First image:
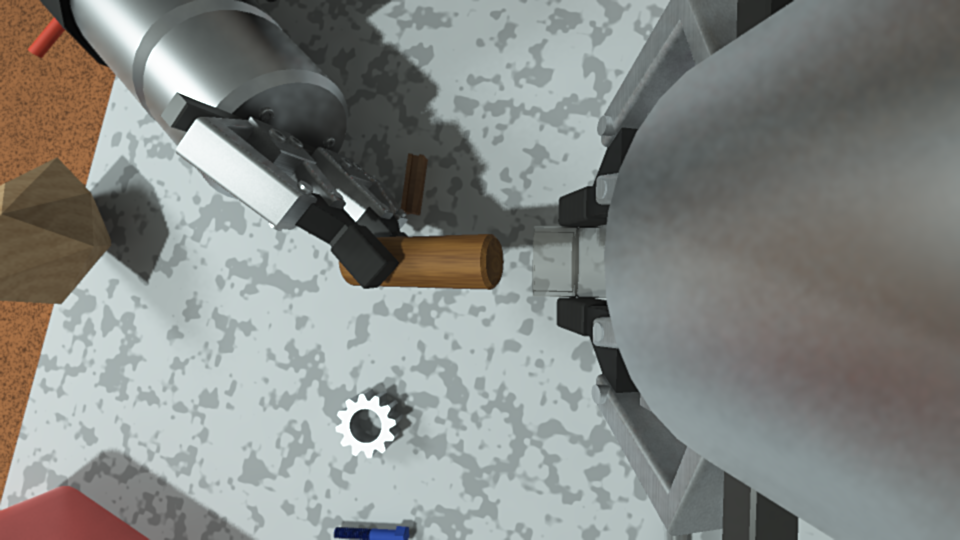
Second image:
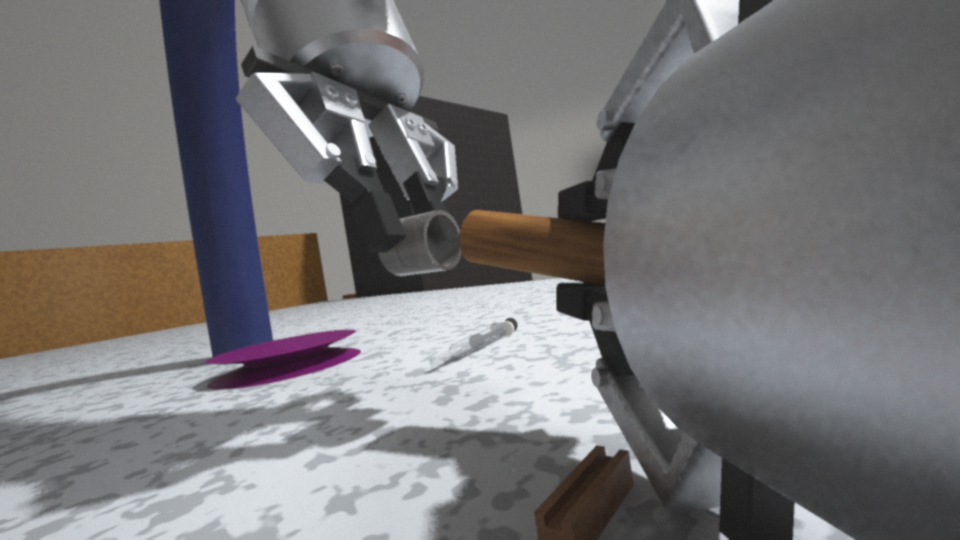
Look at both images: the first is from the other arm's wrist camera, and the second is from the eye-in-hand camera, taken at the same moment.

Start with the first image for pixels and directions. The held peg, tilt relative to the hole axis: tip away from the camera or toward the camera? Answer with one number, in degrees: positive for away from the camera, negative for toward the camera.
-15

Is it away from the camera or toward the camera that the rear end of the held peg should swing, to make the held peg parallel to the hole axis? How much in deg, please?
Toward, 15 degrees

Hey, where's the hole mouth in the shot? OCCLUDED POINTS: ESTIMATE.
(533, 261)

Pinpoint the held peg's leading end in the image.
(495, 261)

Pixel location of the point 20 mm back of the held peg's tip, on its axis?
(441, 261)

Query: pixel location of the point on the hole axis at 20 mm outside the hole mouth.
(472, 260)

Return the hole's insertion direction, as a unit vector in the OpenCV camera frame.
[0.99, 0.02, -0.15]

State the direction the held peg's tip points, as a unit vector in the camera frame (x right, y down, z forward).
[0.92, 0.01, -0.40]

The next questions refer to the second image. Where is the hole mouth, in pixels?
(444, 240)

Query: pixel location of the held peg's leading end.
(472, 235)

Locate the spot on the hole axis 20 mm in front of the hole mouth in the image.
(489, 232)

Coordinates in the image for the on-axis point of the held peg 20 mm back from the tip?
(522, 242)

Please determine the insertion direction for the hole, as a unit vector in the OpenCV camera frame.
[-0.83, 0.09, 0.55]

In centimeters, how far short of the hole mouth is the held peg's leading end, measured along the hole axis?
1.2 cm

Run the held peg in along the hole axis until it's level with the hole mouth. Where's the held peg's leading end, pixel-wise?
(444, 240)

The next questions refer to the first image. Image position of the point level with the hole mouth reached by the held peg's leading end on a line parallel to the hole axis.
(533, 262)
